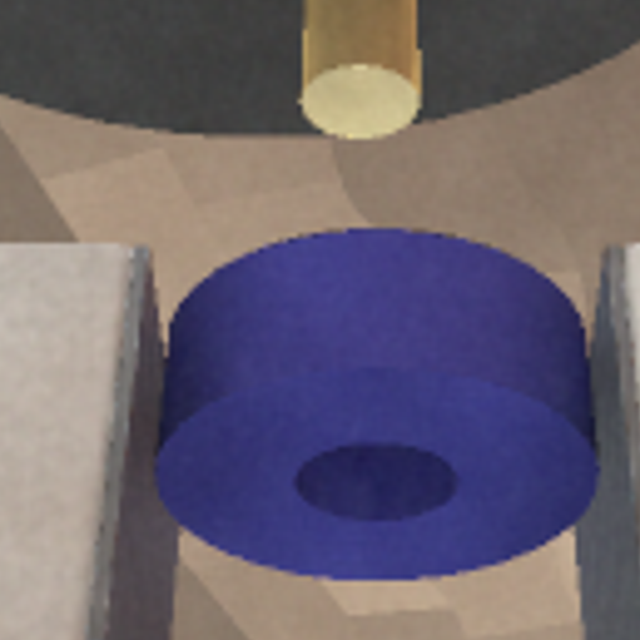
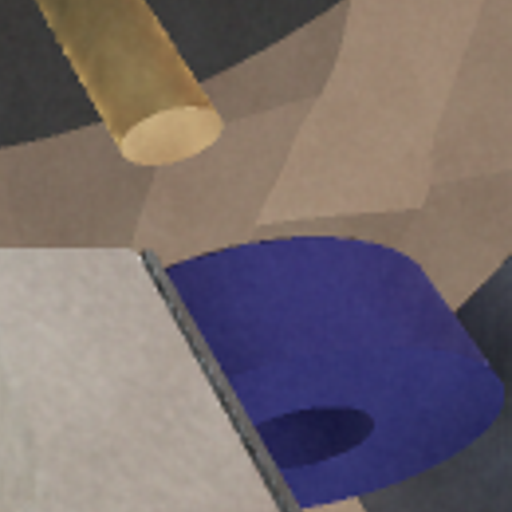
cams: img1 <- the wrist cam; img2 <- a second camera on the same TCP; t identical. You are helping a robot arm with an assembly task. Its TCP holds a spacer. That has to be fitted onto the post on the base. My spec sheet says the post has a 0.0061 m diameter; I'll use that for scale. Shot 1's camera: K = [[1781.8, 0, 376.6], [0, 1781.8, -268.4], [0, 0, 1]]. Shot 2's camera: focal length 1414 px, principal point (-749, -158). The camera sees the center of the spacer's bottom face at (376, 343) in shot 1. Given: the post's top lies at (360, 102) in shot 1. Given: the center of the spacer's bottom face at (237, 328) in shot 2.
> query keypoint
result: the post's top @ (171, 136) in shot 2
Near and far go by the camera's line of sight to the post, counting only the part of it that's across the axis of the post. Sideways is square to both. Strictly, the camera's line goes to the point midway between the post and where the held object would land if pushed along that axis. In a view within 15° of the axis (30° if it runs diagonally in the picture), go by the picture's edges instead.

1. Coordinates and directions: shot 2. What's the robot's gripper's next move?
Move the spacer 2 mm right and 4 mm to the near side. Then guide it straight on.
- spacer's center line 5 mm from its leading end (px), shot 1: (376, 442)
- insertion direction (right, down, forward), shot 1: [0.00, -0.66, 0.76]
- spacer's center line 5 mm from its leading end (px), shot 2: (282, 406)
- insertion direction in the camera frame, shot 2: [0.00, -0.66, 0.76]
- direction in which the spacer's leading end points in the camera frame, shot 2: [0.00, -0.66, 0.76]
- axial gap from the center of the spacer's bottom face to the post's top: 11 mm
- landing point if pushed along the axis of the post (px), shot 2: (153, 181)
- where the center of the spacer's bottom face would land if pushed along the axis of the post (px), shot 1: (376, 158)
